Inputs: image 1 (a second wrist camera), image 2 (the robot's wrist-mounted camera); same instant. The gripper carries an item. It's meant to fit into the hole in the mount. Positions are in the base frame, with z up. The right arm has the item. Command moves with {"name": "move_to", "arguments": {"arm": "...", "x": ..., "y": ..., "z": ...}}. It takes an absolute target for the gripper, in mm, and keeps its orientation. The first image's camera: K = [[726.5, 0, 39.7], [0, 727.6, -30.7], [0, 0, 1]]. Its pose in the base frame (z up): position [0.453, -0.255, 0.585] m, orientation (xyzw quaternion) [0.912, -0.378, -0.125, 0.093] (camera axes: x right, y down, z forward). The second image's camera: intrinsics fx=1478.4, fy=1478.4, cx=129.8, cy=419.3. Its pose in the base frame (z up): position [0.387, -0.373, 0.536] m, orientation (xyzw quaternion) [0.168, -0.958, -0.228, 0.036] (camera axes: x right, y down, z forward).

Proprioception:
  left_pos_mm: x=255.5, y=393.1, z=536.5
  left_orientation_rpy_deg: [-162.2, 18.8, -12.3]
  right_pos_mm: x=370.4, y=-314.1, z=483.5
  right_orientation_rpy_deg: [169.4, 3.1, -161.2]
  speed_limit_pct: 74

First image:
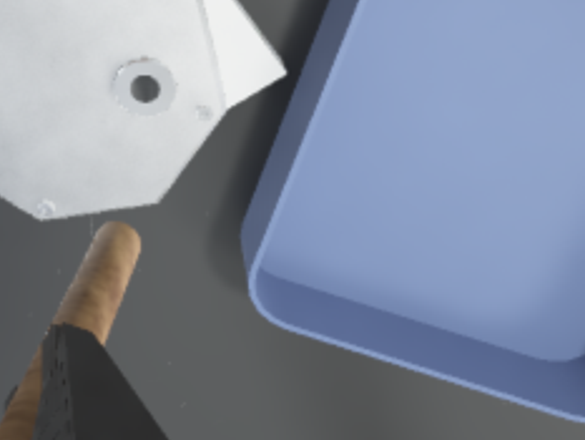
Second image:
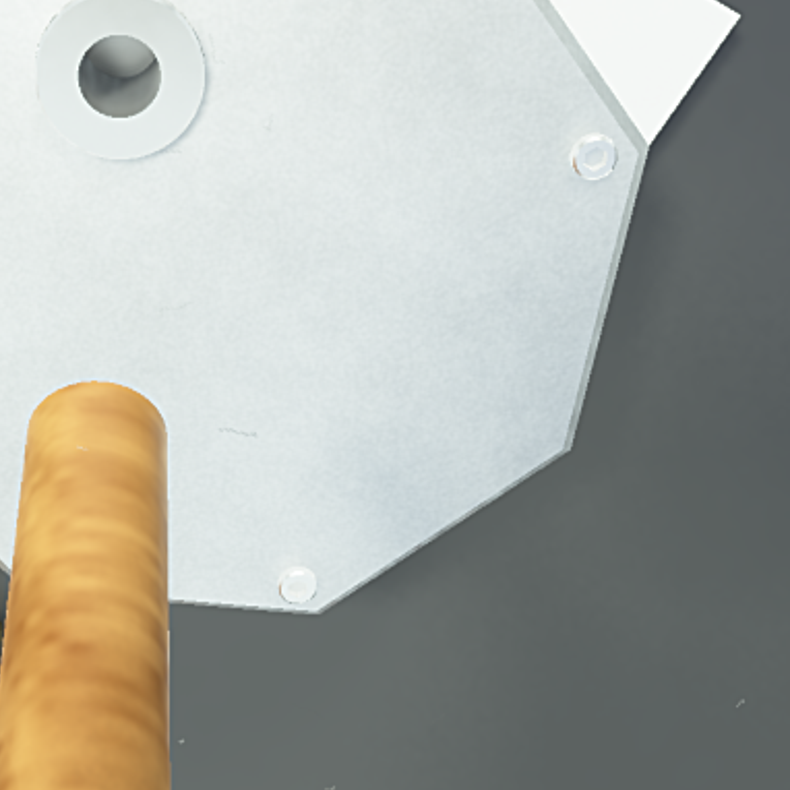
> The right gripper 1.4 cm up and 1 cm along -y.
{"name": "move_to", "arguments": {"arm": "right", "x": 370.4, "y": -324.1, "z": 497.5}}

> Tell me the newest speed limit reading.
74%
